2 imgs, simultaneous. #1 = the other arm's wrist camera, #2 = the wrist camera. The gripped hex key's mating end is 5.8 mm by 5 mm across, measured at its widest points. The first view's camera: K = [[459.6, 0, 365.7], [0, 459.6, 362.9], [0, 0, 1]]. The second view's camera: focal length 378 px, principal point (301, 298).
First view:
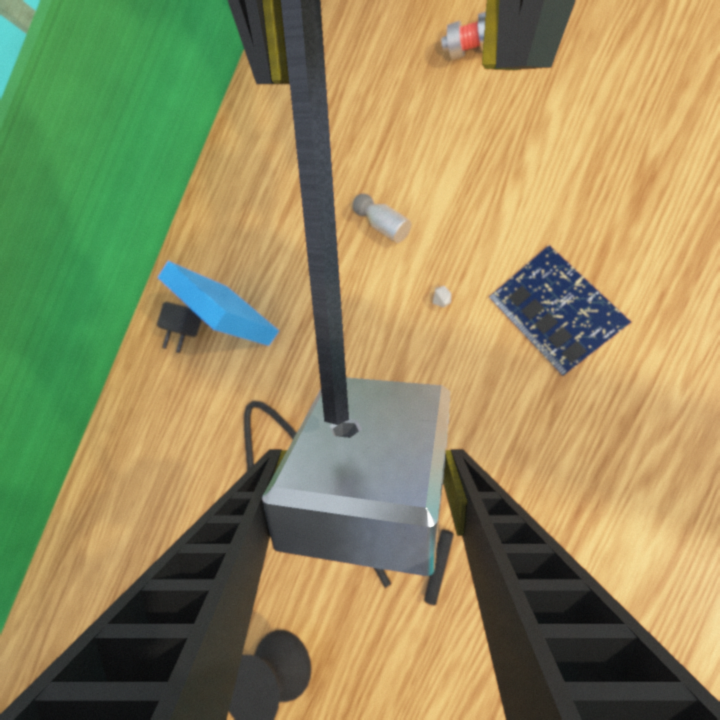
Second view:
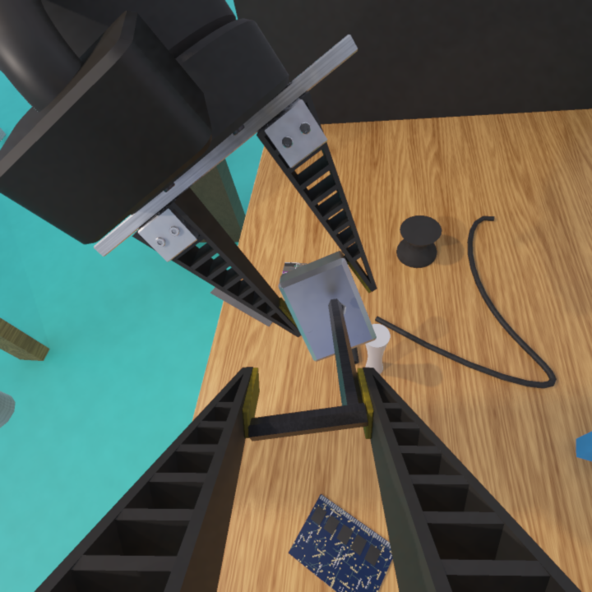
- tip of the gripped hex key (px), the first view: (336, 417)

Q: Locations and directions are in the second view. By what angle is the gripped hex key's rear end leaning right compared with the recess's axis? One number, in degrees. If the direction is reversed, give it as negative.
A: 0

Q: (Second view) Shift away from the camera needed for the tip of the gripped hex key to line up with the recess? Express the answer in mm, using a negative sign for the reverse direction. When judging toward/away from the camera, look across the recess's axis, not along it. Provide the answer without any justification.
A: 6
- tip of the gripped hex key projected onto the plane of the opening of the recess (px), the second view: (333, 298)
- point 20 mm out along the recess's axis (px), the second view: (342, 327)
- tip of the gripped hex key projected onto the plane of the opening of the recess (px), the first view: (339, 446)
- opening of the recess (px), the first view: (345, 427)
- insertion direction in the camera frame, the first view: [0.04, 0.86, 0.50]

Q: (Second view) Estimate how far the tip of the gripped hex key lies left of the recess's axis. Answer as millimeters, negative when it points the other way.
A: 1

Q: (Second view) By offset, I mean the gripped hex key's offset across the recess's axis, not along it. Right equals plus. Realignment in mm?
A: 1 mm

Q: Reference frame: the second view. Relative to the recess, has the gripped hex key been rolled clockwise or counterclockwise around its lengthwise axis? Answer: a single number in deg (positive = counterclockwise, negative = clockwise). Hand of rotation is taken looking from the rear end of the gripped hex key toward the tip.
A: -14
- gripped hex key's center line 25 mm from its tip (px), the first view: (326, 302)
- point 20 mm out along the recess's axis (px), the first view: (339, 348)
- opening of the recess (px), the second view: (338, 309)
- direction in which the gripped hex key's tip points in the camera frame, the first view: [0.04, 0.86, 0.50]
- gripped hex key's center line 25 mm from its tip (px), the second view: (338, 327)
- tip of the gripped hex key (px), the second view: (334, 303)
